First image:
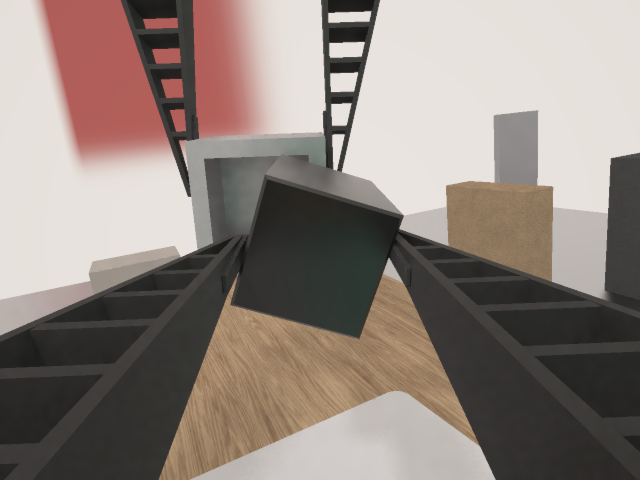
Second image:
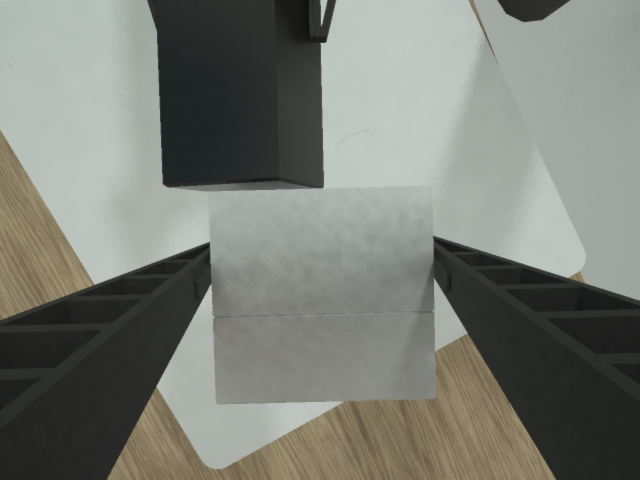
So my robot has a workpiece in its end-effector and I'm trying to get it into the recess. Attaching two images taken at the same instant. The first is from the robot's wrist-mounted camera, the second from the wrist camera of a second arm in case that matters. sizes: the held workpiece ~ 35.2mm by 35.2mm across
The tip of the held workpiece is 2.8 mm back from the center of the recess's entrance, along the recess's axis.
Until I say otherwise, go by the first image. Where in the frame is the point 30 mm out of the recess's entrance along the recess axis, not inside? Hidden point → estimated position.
[249, 226]

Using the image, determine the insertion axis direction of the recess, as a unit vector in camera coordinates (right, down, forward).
[-0.02, -0.27, 0.96]

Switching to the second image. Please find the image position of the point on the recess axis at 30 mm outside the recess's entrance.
[317, 93]

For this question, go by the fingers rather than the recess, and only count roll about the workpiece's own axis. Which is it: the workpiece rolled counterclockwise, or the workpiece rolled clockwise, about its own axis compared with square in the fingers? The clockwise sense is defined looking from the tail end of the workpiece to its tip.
Clockwise

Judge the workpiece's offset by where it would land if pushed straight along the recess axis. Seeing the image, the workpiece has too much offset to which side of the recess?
The left

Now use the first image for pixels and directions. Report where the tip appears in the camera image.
[313, 210]

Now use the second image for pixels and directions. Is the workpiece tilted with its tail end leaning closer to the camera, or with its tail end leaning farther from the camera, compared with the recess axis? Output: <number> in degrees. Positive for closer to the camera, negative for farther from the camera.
0.1

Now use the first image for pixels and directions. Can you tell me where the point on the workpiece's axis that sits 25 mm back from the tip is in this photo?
[314, 226]

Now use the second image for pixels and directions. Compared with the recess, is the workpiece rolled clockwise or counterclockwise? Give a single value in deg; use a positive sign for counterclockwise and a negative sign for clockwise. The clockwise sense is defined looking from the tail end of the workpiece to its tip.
-18.8

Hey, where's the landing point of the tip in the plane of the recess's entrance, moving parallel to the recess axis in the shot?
[250, 198]

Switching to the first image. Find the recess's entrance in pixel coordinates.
[260, 208]

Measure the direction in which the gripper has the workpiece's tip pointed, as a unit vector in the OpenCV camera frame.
[-0.02, -0.27, 0.96]

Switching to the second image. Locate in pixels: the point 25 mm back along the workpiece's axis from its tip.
[247, 104]

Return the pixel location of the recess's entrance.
[320, 195]

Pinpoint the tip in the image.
[250, 188]

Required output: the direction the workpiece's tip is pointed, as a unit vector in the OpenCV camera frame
[0.02, 1.00, 0.04]

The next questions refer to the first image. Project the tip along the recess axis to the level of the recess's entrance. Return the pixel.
[313, 209]

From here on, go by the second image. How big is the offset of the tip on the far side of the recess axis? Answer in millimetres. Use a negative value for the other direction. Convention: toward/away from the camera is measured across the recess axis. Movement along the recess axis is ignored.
3

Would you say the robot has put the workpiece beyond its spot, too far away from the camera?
Yes

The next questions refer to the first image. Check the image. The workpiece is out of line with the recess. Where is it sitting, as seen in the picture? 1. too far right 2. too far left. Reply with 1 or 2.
1

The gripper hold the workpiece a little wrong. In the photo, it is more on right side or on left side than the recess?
Right side
